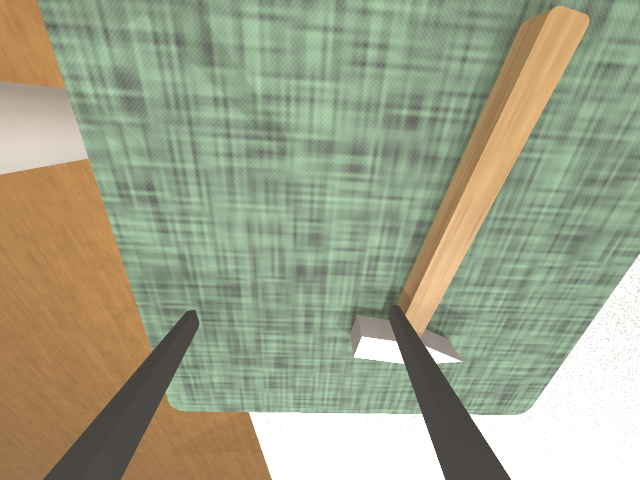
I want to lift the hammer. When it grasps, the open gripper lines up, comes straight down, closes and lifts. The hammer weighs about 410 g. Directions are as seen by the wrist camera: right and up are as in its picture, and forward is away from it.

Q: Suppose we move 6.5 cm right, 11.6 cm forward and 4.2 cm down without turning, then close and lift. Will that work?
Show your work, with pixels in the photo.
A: Open fingertips: [334, 324] and [426, 321]
Their height above the table: 0.6 cm
Way in: clear.
The fingers overlap it by 1.9 cm from their tips.
Width at the pads: 5.6 cm
Once gripped, the pads press on it about 10° from head-on.
Weight: about 410 g
Center of mass: [403, 328], 1.7 cm horizontally from the middle of where it's gripped
The pads can hold that.
Answer: Yes.

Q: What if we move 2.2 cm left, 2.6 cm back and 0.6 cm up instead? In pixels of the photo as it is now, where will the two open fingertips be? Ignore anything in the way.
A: [92, 321] and [346, 314]

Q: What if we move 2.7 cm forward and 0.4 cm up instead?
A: [222, 293] and [376, 290]

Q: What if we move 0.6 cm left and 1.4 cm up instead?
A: [184, 283] and [377, 278]

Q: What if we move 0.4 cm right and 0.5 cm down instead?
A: [207, 328] and [399, 322]

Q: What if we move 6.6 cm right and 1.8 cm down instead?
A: [351, 358] and [541, 353]

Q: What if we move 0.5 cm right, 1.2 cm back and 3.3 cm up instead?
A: [194, 240] and [410, 235]

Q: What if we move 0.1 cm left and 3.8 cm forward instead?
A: [227, 296] and [369, 293]
